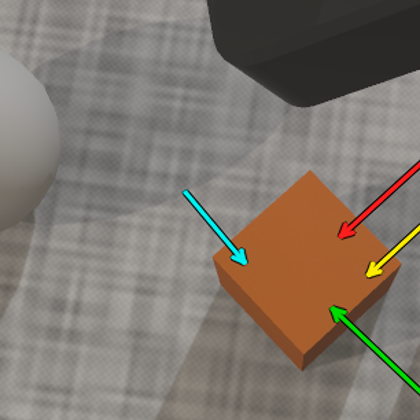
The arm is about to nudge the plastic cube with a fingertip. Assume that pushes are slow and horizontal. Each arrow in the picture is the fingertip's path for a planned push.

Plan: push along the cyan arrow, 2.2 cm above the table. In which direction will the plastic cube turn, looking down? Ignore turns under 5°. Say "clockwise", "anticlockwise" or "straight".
anticlockwise
